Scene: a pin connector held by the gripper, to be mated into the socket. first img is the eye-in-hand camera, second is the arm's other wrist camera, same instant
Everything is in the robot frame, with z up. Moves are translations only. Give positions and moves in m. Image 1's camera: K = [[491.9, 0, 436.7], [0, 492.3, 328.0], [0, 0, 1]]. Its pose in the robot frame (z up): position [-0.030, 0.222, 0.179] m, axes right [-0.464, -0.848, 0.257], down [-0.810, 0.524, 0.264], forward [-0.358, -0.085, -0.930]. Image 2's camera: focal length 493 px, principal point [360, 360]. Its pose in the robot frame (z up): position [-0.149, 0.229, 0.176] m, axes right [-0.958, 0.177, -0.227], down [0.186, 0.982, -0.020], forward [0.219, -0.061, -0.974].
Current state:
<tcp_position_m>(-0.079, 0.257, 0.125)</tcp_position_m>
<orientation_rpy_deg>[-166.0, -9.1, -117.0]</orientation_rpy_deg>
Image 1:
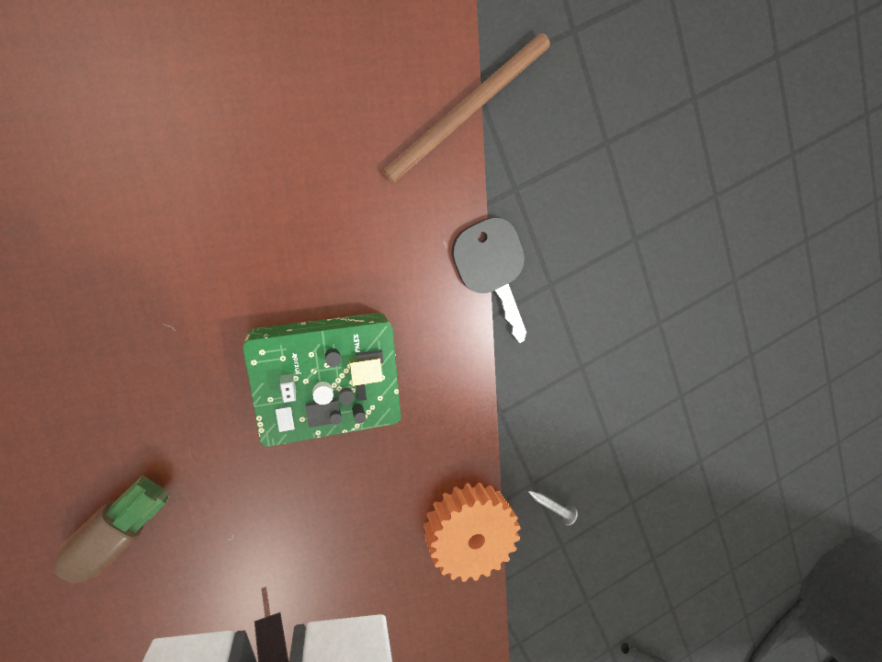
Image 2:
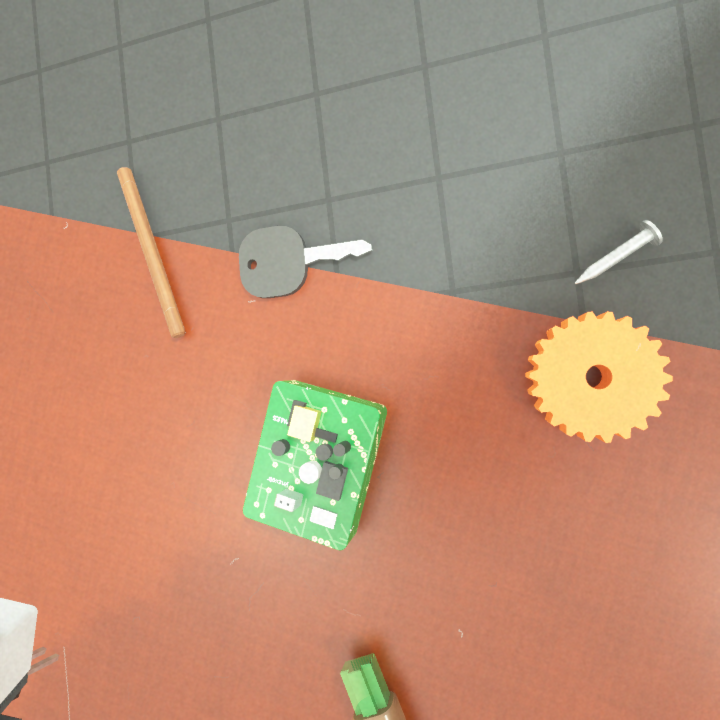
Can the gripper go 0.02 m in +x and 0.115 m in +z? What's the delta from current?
(0.020, 0.000, 0.115)
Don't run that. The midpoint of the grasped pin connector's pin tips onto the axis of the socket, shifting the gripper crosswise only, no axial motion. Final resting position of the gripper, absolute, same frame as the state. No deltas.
(-0.082, 0.258, 0.125)
